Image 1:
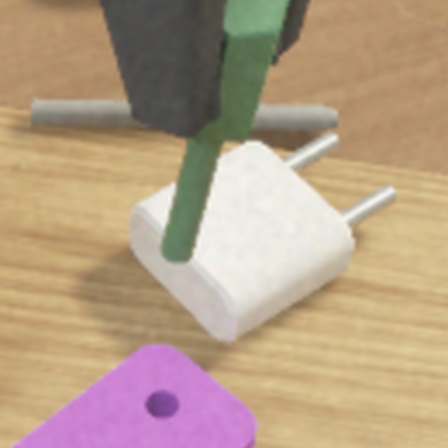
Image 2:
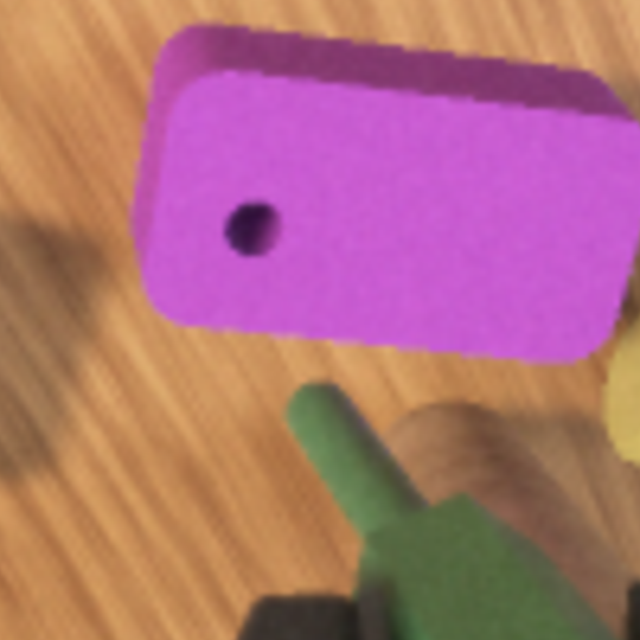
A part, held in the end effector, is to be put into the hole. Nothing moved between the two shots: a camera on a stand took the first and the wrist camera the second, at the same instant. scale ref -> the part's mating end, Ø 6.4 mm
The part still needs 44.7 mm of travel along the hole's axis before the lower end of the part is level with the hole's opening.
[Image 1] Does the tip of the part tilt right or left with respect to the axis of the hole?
left

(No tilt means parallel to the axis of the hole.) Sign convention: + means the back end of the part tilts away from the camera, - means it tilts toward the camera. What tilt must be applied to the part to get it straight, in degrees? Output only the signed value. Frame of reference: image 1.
+7.3
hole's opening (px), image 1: (162, 404)
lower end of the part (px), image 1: (177, 249)
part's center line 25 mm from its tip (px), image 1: (198, 170)
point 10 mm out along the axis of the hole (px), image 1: (165, 371)
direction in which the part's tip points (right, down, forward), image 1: [-0.18, 0.71, 0.69]
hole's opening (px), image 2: (254, 230)
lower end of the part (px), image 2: (318, 412)
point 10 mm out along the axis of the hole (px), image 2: (267, 265)
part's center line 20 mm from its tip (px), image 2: (370, 486)
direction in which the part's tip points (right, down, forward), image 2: [-0.16, -0.37, 0.91]
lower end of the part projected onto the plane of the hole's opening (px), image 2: (253, 229)
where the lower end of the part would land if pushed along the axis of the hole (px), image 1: (162, 404)
